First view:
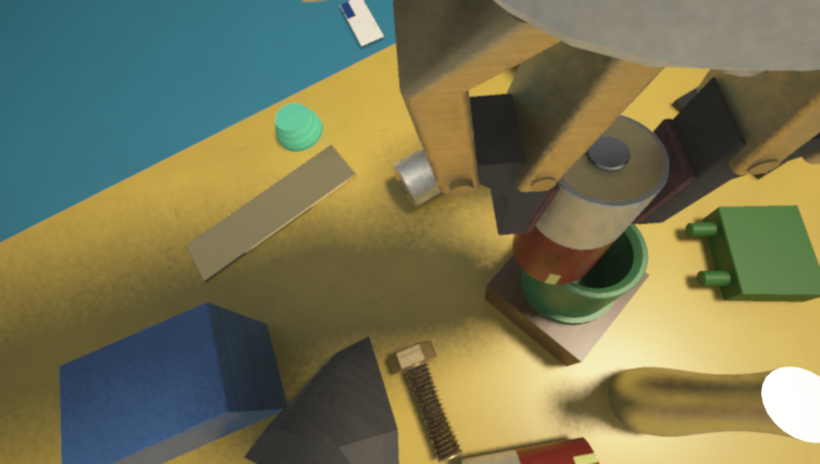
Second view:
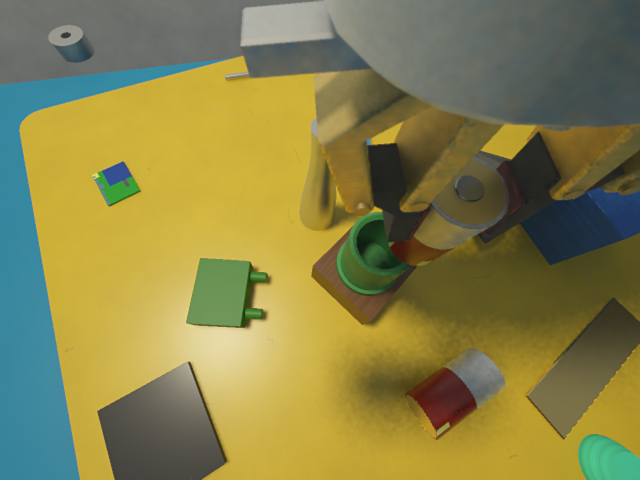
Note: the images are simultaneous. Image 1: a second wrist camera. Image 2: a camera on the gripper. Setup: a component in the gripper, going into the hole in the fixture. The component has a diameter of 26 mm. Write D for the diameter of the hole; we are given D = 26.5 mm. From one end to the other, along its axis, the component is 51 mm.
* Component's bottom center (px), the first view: (552, 247)
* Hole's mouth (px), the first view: (593, 248)
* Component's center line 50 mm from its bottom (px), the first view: (606, 155)
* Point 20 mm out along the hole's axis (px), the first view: (613, 225)
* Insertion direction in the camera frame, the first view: [0.15, 0.38, 0.91]
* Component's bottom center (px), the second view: (414, 239)
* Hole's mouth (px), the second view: (383, 242)
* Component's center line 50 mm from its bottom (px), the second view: (468, 189)
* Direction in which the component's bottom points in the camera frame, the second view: [-0.01, 0.31, 0.95]
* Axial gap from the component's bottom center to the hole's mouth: 3.7 mm
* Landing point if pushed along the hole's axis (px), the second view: (411, 242)
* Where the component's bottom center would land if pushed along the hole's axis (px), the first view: (550, 251)

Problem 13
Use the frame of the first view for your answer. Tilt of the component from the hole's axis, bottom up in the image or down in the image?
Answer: Down

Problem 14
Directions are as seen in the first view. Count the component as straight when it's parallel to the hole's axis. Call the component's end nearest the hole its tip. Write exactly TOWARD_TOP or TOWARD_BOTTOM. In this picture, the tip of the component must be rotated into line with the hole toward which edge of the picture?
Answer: TOWARD_TOP

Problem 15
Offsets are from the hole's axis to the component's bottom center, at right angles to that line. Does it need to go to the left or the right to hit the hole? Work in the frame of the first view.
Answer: right

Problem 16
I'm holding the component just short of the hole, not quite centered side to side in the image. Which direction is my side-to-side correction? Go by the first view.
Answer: Rightward.
